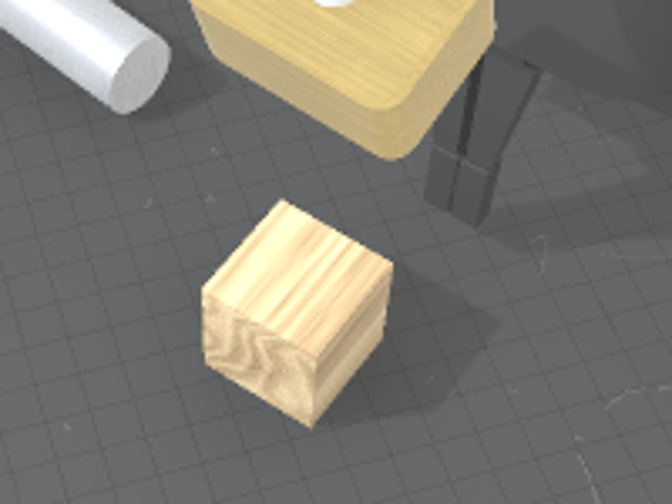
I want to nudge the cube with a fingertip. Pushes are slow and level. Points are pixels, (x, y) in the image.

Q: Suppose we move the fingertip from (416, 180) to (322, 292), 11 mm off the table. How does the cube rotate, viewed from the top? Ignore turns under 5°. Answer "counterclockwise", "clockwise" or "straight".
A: straight
